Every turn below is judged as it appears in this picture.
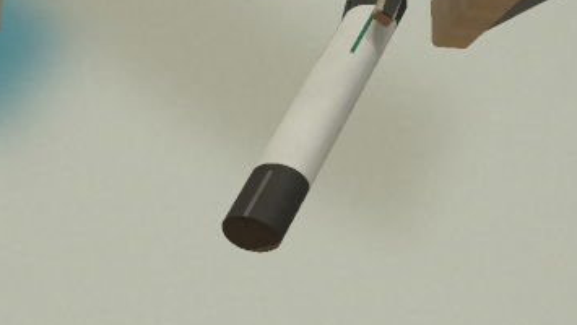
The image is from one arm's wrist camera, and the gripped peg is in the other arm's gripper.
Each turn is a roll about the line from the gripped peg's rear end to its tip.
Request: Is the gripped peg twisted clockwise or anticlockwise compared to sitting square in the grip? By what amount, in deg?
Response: 13° clockwise

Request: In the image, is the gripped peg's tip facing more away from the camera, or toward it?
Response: Toward
